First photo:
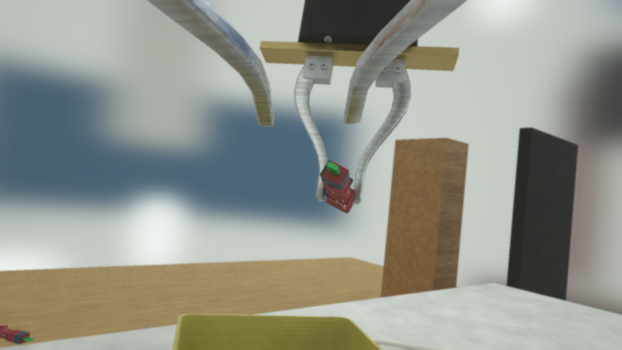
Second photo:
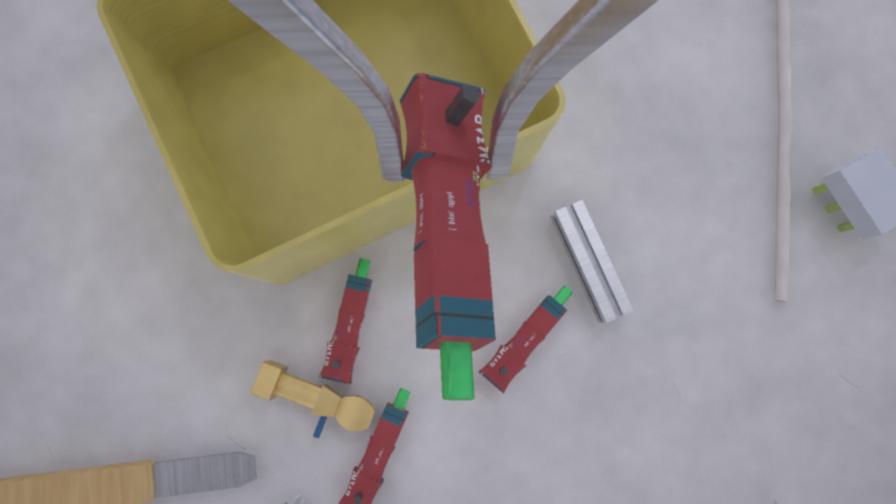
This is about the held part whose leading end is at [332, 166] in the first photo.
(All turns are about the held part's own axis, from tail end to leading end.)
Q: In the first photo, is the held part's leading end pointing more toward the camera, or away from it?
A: Toward

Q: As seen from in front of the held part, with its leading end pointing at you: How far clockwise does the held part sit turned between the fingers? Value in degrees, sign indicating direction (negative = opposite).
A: +22.9
